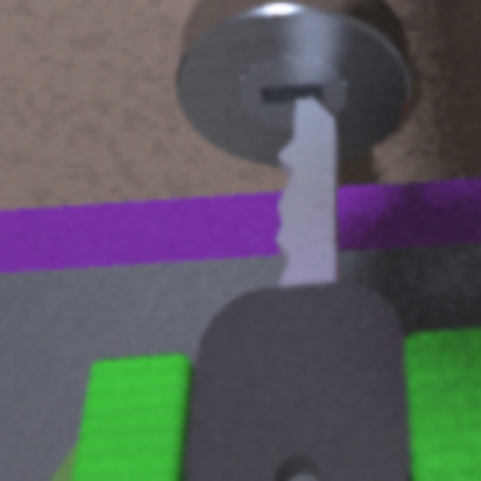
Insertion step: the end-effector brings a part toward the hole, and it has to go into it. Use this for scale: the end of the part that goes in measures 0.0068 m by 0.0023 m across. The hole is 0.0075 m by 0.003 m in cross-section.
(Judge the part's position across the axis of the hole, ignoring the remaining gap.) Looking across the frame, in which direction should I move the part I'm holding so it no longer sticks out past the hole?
To the left.
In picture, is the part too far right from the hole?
Yes
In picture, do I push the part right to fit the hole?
No
